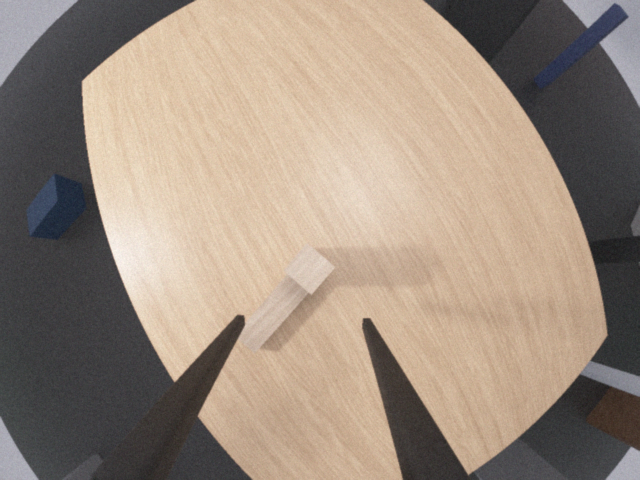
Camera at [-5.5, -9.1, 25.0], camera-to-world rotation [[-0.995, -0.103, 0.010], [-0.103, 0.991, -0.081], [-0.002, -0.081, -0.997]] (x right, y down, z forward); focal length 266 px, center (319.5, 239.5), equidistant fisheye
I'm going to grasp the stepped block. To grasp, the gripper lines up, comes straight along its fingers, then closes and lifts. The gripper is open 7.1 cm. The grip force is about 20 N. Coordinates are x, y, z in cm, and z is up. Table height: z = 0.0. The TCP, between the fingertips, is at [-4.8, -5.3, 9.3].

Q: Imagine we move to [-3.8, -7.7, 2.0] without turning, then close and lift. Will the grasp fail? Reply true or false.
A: true
